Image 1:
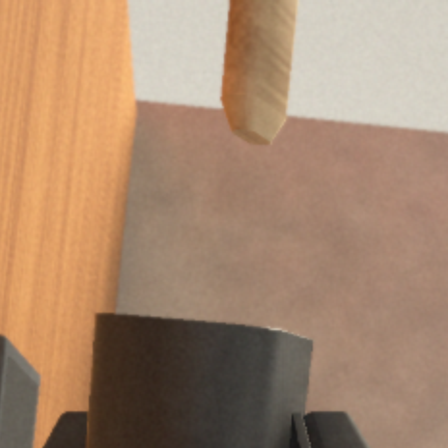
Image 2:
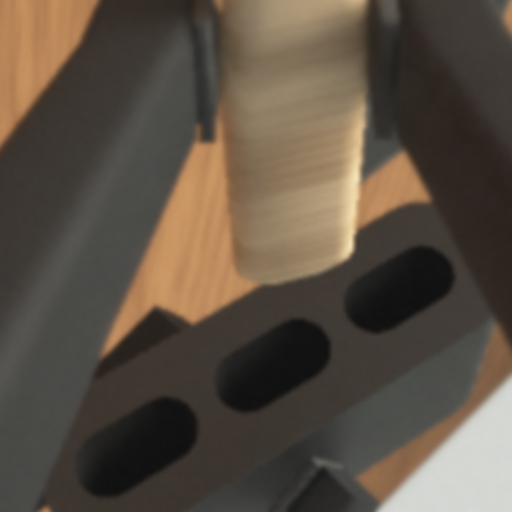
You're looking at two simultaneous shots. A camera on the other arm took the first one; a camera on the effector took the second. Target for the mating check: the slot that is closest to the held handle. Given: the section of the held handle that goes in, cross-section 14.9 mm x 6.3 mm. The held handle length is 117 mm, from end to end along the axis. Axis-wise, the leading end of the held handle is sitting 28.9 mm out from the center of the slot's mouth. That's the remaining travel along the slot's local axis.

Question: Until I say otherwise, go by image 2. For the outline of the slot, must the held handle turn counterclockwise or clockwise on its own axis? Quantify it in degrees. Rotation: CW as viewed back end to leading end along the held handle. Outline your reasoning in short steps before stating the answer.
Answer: Across its leading end, its midline runs from (258, 273) to (327, 256)
Matched to the slot, that would run from (262, 282) to (322, 247)
So it's rolled about 17° clockwise
Answer: Counterclockwise, 17 degrees

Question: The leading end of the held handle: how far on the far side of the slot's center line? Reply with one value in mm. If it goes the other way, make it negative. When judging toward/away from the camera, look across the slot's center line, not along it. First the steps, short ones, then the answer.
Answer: Image 2: leading end at (292, 264), slot at (273, 364)
Image 1: leading end at (251, 137), slot at (228, 329)
Let g be the gap along the axis, d the offset away from image 2's camera, and s the offset to the right in image 2
s ≈ 2.7 mm
In image 2 it looks 12.0 mm out along the axis: 0.36 g + 0.93 d - 0.02 s = 12.0
In image 1 it looks 28.9 mm out along the axis: 1.0 g - 0.01 d - 0.01 s = 28.9
Solving: g = 28.9 mm, d = 1.8 mm
Answer: 1.8

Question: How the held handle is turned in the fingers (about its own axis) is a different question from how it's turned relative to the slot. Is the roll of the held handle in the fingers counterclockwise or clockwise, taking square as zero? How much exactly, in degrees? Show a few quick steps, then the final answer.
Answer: Across its leading end, its midline runs from (258, 273) to (327, 256)
Square in the fingers, that would run from (256, 265) to (328, 264)
So it's rolled about 14° counterclockwise
Answer: Counterclockwise, 14 degrees

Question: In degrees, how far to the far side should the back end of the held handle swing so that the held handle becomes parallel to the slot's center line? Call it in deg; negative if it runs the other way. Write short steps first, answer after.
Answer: If it were straight, the held handle would be seen about 26° from end-on
It's seen about 26° from end-on
Its back end leans 26 - 26 = 0°
Answer: 0
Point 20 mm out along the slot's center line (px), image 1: (242, 194)
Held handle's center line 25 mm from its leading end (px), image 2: (292, 163)
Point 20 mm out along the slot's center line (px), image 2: (271, 306)
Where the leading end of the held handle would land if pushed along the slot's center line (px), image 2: (291, 353)
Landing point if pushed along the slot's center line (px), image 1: (232, 330)
